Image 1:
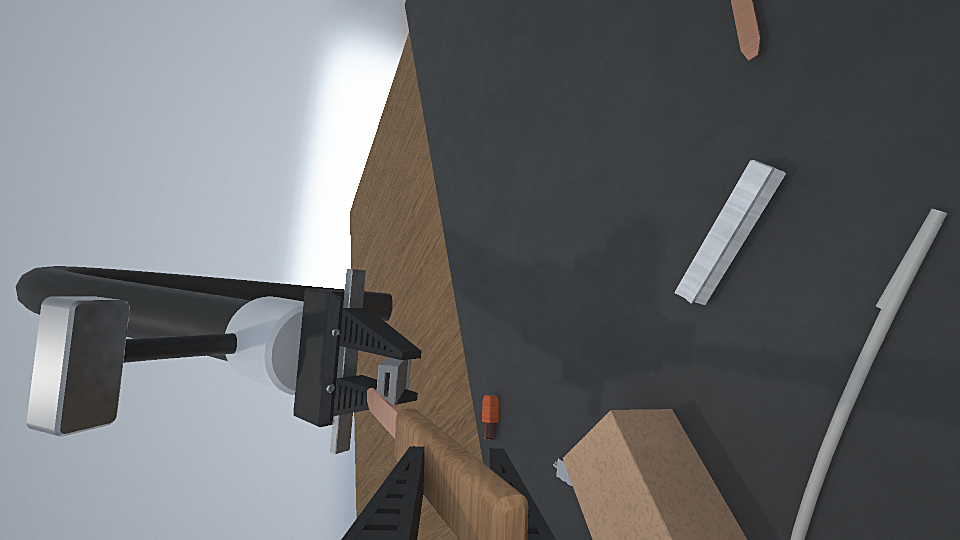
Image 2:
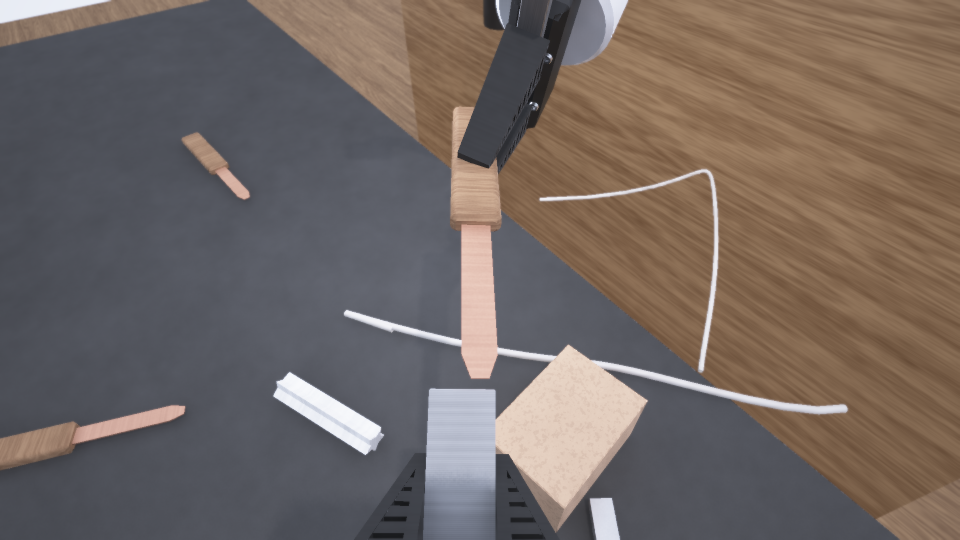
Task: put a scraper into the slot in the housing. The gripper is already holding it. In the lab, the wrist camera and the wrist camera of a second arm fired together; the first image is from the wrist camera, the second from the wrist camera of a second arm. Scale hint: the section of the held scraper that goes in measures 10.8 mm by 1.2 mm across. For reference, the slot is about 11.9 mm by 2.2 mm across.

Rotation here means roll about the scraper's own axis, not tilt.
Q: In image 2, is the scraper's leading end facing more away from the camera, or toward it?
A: Toward

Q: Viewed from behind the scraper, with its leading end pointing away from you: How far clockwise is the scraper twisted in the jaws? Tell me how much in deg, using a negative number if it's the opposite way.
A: 0
